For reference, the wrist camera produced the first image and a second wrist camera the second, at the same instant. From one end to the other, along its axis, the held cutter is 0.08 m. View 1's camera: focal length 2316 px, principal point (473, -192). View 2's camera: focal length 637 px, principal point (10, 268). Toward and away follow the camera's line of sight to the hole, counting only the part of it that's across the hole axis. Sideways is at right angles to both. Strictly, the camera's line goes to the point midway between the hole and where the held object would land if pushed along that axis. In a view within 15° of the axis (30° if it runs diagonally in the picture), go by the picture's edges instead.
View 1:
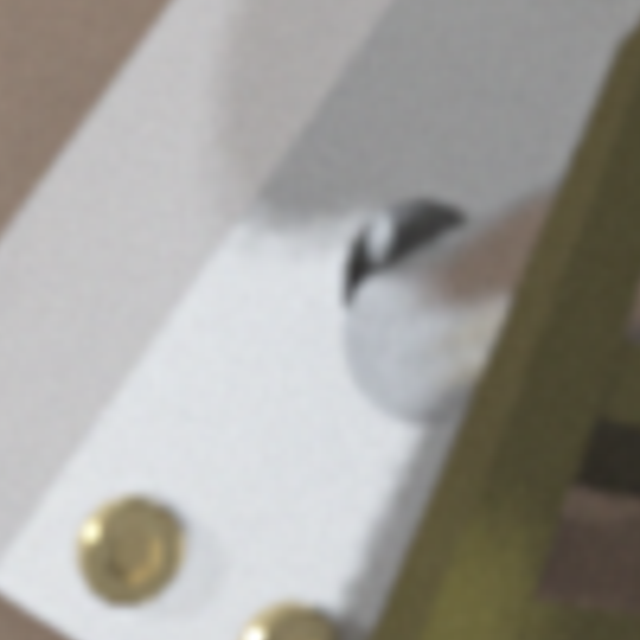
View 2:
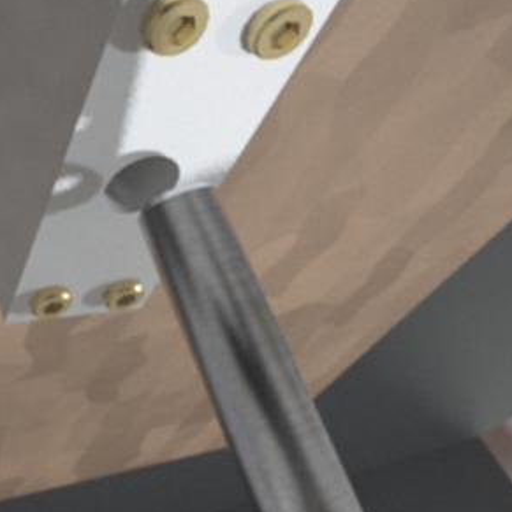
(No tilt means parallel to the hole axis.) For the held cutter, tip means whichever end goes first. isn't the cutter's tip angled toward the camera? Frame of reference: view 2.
yes

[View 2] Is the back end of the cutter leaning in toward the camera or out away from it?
away

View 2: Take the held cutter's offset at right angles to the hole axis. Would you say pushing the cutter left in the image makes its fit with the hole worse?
No

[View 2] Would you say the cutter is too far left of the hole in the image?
No

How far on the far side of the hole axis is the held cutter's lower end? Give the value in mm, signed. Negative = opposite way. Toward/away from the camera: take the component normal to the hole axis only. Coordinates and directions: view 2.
-2.4

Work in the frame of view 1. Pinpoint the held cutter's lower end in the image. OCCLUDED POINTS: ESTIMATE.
(413, 345)

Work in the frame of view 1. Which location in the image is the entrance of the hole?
(419, 281)

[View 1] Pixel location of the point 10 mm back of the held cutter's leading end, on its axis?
(484, 313)

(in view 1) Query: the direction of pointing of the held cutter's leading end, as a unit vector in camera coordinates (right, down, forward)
[-0.39, 0.36, 0.85]

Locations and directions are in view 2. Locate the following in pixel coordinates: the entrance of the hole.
(141, 185)

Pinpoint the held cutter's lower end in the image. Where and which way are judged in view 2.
(173, 198)

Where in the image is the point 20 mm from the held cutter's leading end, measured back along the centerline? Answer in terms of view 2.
(248, 373)

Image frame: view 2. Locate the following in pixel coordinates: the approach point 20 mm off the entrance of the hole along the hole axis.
(216, 327)

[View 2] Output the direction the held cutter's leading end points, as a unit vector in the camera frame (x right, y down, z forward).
[-0.31, -0.92, 0.25]

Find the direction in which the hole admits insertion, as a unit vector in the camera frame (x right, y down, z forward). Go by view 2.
[-0.26, -0.78, 0.56]

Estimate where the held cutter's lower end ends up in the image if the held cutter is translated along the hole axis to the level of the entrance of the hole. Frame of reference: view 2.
(154, 164)

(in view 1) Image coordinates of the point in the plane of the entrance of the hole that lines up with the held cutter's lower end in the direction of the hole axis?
(383, 328)

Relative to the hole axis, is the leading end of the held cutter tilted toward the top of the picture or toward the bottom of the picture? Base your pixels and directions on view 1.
Down
